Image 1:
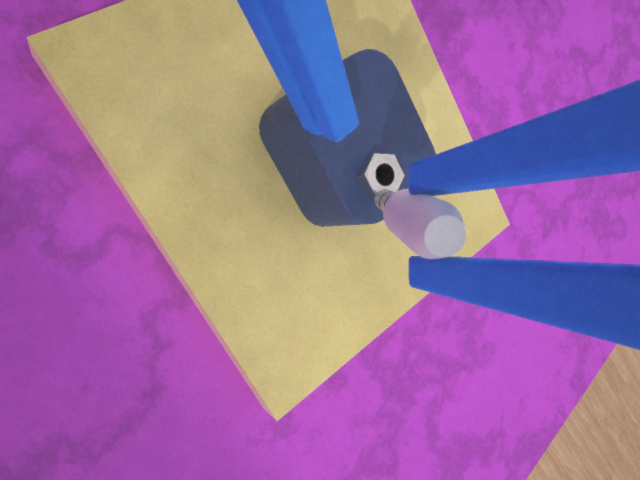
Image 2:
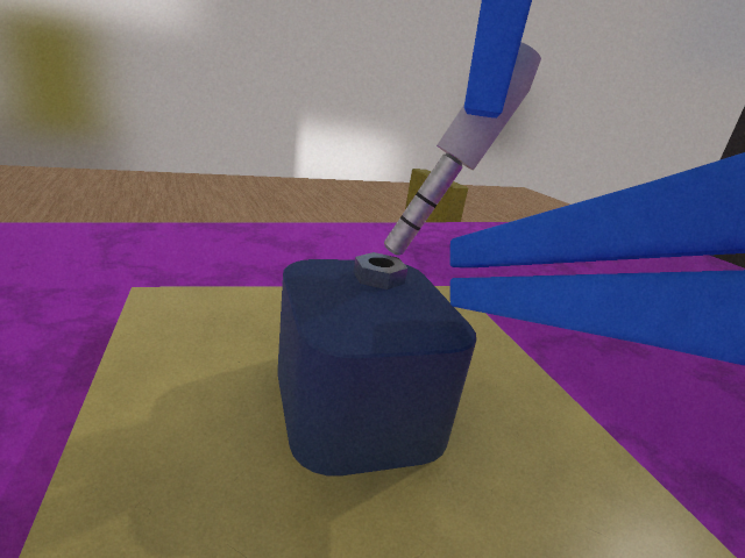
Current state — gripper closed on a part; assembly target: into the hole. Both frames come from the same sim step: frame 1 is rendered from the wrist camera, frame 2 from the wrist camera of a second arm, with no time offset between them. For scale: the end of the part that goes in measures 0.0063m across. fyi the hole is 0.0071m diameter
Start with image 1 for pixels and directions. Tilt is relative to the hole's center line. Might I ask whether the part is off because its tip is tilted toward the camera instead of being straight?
No

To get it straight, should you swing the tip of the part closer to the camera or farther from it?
closer

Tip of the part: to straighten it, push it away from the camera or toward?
Toward

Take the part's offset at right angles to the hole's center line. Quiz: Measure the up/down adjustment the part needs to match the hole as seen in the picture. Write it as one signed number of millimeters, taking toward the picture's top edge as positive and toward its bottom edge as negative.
+7 mm

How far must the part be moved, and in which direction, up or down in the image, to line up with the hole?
7 mm up

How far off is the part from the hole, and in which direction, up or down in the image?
7 mm down

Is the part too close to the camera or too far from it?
Too close

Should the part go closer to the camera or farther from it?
Farther

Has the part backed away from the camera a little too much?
No

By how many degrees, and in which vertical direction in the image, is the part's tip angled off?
7° up
